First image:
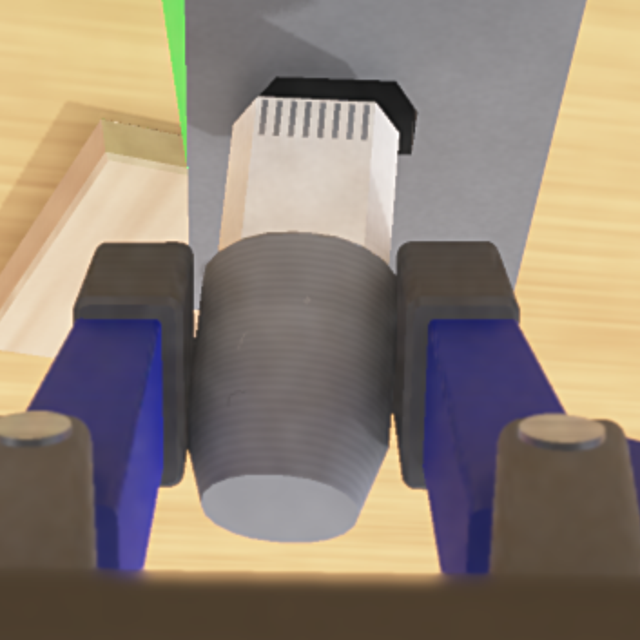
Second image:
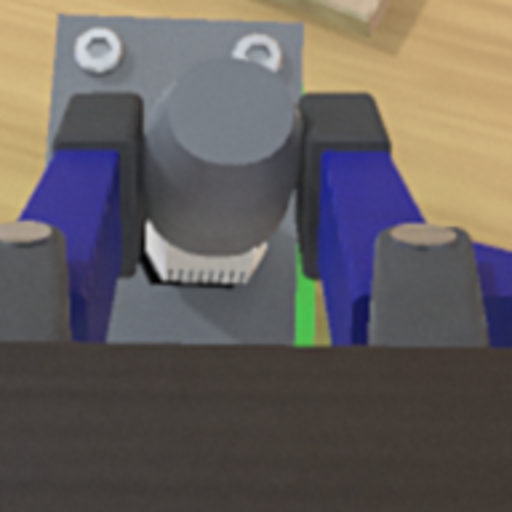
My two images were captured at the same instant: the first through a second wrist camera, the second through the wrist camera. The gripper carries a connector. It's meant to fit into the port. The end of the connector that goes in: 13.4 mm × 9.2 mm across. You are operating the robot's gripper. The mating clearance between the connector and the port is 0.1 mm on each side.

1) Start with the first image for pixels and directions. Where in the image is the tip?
(315, 133)
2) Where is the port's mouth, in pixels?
(332, 116)
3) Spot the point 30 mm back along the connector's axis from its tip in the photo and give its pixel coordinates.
(284, 455)
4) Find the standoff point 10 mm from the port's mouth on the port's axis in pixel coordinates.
(328, 216)
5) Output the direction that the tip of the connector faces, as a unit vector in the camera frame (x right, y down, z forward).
[0.12, -0.89, 0.44]
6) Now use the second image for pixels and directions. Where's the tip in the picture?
(205, 244)
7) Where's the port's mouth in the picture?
(193, 248)
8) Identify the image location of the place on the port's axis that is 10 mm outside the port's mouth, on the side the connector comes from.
(194, 216)
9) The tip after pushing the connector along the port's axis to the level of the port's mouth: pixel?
(204, 250)
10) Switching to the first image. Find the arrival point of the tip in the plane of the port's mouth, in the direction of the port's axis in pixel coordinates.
(316, 114)
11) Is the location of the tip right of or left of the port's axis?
Left
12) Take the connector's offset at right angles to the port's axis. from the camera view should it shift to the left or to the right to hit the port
to the right
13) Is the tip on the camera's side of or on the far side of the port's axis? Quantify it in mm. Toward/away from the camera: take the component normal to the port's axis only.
Camera's side, 0.2 mm
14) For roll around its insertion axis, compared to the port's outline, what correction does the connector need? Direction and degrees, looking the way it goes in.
Clockwise 2°
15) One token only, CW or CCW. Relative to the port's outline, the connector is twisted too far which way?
CCW
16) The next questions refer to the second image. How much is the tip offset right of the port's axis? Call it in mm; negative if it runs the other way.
1.3
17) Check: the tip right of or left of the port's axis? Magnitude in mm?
Right, 1.3 mm
